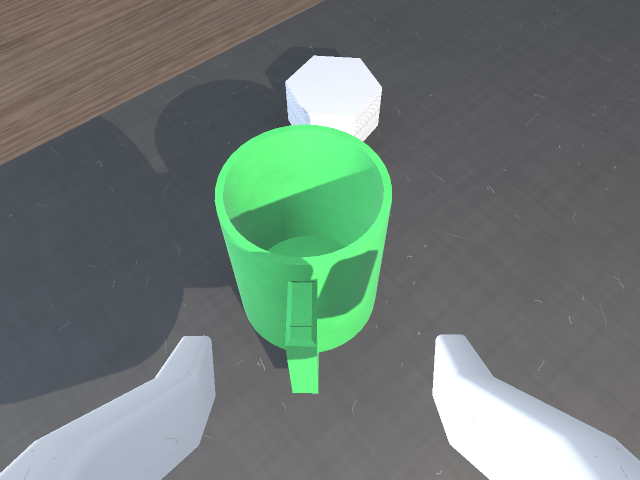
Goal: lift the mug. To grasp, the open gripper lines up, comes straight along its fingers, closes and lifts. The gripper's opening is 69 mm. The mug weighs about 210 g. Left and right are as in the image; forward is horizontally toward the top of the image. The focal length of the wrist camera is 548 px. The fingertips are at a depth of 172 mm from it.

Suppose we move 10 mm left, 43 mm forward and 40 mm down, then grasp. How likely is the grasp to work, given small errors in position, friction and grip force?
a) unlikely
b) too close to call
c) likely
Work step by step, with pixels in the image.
Open fingertips: [216, 301] and [381, 301]
Their height above the table: 69 mm
Way in: clear.
The fingers overlap it by 23 mm from their tips.
Width at the pads: 11 mm
Once gripped, the pads press on it head-on.
Weight: about 210 g
Center of mass: [306, 263]
The pads can hold that.
Answer: c

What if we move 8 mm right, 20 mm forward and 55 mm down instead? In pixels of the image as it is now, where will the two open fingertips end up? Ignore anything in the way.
[259, 367] and [424, 367]

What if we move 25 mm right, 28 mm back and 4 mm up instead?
[290, 460] and [537, 459]
